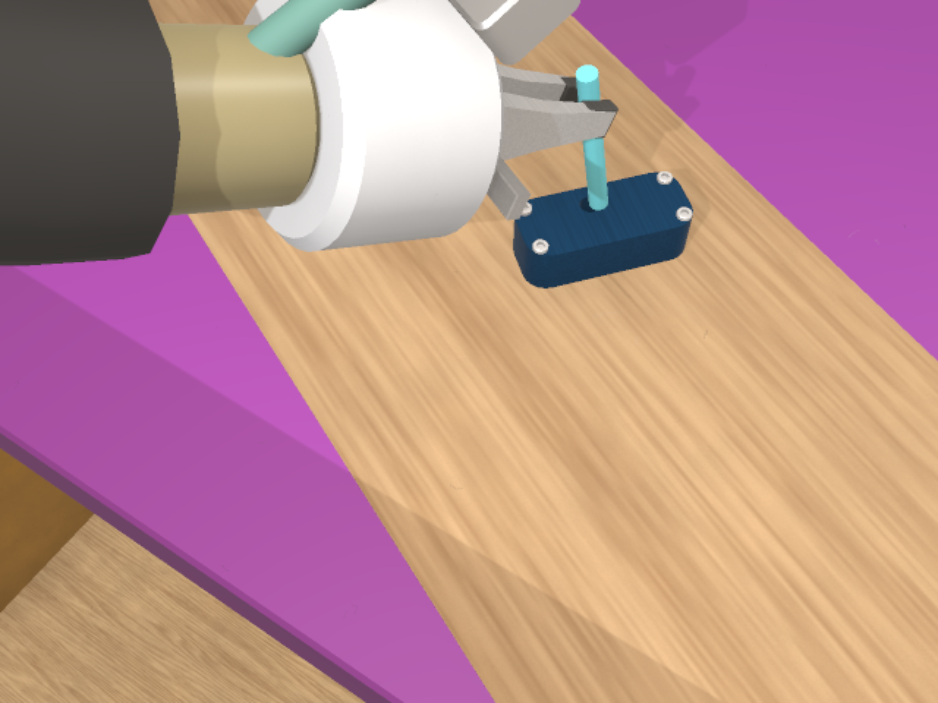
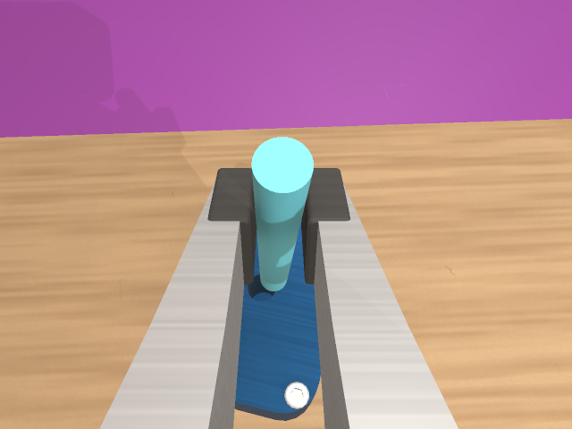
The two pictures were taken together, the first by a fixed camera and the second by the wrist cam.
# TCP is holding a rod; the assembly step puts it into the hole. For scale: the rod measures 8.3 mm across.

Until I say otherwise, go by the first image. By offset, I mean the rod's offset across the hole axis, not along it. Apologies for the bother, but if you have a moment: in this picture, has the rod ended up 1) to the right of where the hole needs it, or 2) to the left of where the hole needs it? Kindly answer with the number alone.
1
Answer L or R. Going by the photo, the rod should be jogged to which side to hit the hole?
L
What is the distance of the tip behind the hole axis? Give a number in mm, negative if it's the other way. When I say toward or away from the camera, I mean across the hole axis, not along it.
-2
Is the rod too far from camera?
No
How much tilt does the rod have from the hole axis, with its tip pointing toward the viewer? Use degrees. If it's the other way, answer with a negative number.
-8
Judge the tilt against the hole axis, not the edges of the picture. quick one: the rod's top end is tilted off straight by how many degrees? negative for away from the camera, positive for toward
+8°
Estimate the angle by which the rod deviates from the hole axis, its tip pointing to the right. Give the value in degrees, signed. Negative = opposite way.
8
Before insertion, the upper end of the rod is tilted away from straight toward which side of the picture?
Left
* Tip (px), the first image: x=598, y=202
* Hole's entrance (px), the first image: x=589, y=204
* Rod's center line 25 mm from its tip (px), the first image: x=595, y=166
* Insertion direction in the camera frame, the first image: [0.00, 0.57, 0.82]
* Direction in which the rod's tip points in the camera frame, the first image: [0.16, 0.46, 0.87]
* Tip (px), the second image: x=273, y=277
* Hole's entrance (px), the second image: x=261, y=287
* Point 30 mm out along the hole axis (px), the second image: x=257, y=245
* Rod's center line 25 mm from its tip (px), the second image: x=275, y=259
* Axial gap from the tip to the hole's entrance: 4 mm
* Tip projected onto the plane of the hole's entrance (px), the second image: x=273, y=282
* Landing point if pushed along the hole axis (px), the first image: x=597, y=208
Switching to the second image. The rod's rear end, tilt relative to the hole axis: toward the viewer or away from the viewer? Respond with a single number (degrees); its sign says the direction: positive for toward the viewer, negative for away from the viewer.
11
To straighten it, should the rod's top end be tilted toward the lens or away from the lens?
Away from the lens, 11 degrees.
